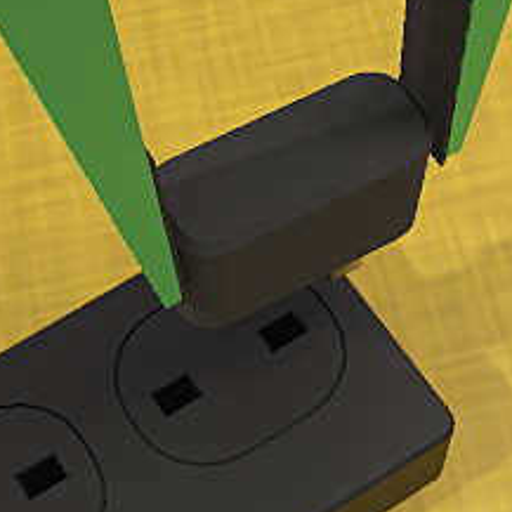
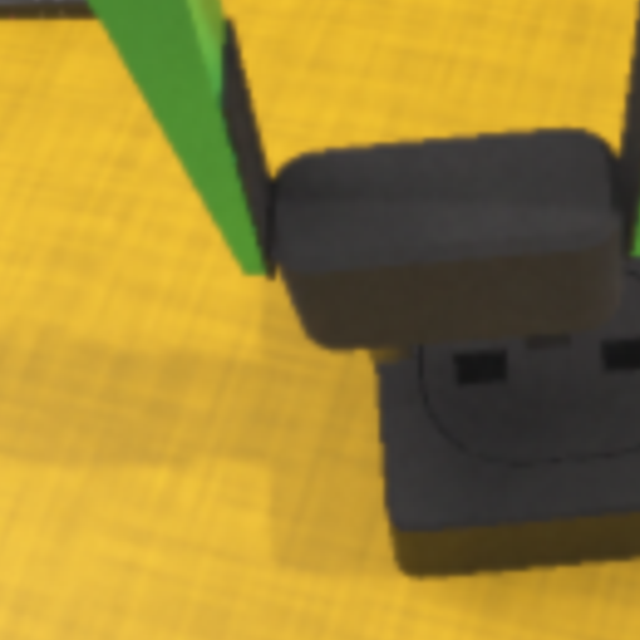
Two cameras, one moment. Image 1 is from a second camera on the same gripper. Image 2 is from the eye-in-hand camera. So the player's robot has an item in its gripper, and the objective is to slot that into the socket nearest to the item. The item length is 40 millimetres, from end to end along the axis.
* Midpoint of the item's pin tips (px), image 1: (285, 294)
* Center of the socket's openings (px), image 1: (230, 361)
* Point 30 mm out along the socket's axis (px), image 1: (214, 282)
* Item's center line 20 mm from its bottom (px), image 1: (288, 231)
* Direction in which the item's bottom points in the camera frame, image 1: [-0.03, 0.42, 0.91]
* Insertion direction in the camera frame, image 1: [0.03, 0.39, 0.92]
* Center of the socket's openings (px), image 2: (554, 359)
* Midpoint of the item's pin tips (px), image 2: (469, 343)
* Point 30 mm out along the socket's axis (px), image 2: (564, 258)
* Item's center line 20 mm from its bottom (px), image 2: (457, 274)
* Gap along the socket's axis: 10 mm
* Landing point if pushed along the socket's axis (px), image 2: (470, 374)
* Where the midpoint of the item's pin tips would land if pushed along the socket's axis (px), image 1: (287, 320)
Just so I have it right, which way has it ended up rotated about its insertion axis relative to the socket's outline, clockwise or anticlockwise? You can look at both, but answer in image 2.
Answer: Clockwise
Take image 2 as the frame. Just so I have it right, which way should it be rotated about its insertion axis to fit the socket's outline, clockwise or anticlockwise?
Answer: Anticlockwise
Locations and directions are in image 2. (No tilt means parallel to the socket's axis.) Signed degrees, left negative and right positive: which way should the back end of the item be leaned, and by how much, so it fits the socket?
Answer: +4°
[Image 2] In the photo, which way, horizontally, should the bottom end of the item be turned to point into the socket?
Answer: Left
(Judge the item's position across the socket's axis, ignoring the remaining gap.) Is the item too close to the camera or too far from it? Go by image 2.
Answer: Too close
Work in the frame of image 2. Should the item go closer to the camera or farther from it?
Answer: Farther
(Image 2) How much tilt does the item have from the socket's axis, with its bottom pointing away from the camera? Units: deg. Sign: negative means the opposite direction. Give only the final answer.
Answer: 1
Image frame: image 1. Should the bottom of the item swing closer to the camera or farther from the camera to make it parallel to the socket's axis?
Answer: Farther
